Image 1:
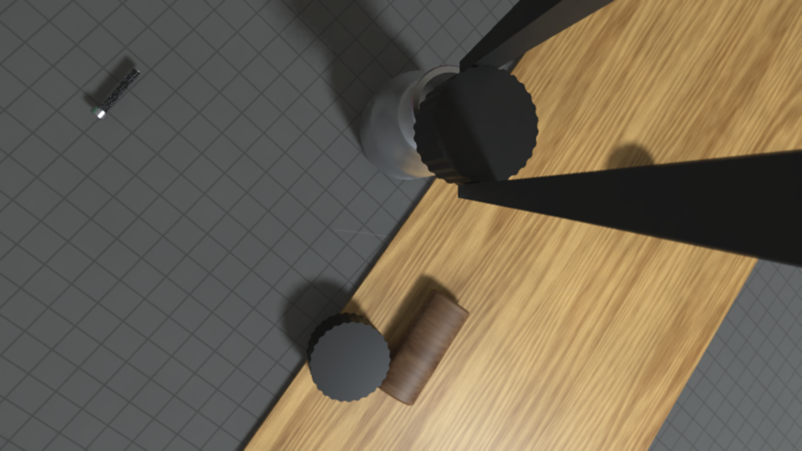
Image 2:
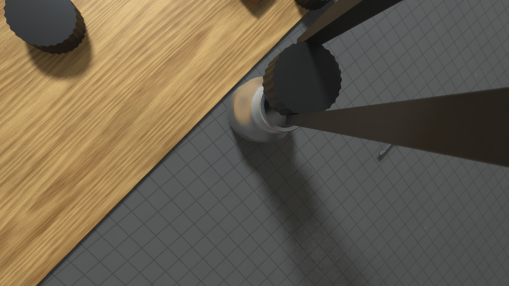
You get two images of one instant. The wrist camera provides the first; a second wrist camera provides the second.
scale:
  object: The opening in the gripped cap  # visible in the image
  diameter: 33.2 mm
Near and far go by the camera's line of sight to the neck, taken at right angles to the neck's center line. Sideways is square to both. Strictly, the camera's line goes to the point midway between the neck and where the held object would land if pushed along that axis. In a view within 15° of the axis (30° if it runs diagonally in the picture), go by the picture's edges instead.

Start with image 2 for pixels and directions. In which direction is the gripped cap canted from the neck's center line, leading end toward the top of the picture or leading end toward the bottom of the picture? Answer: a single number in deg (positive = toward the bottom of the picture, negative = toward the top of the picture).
1.7
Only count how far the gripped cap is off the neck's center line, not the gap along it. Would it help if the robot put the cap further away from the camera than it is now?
No
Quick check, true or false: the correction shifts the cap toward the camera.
True
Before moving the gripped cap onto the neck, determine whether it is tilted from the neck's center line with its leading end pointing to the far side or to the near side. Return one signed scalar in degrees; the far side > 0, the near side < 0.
1.8
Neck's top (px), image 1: x=452, y=107
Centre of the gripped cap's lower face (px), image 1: x=462, y=133
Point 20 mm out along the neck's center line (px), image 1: x=475, y=95
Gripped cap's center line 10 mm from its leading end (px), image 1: x=475, y=129
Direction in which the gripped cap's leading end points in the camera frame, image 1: [-0.31, -0.06, 0.95]
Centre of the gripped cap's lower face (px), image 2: x=294, y=85
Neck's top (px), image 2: x=285, y=105
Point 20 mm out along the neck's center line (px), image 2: x=299, y=102
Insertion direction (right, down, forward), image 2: [-0.27, -0.05, 0.96]
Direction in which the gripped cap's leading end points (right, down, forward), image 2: [-0.24, -0.03, 0.97]
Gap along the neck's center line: 9.7 mm
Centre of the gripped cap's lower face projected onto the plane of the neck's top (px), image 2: x=287, y=87
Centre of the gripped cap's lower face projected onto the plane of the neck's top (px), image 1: x=451, y=137
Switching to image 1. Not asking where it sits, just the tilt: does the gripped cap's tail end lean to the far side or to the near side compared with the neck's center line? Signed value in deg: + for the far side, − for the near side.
1.8
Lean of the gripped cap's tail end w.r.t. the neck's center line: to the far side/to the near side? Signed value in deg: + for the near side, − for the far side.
-1.8
